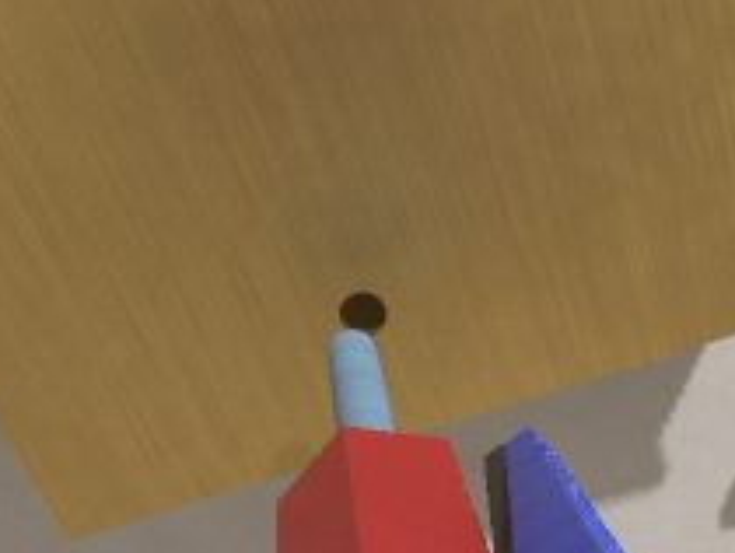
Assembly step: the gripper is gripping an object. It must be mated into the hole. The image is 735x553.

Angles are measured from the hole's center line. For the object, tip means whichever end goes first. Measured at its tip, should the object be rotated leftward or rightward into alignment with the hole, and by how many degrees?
Rightward, 5°

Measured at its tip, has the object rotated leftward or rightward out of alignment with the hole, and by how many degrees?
Leftward, 5°

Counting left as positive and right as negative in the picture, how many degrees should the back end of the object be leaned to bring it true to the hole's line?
5°

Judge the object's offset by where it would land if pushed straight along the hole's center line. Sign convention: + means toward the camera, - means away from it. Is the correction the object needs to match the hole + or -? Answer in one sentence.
The correction is -.

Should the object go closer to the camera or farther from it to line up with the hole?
Farther

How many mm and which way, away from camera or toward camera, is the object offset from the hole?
1.0 mm toward the camera.

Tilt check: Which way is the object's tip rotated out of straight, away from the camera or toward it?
The tip is rotated 6° away from the camera.

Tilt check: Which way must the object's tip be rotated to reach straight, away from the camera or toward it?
The tip must be rotated 6° toward the camera.

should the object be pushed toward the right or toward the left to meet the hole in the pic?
toward the right
